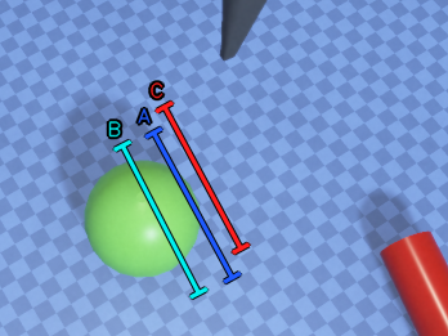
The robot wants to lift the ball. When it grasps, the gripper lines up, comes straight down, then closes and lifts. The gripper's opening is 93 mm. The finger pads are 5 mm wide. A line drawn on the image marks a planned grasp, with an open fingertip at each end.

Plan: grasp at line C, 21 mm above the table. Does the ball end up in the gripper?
No.
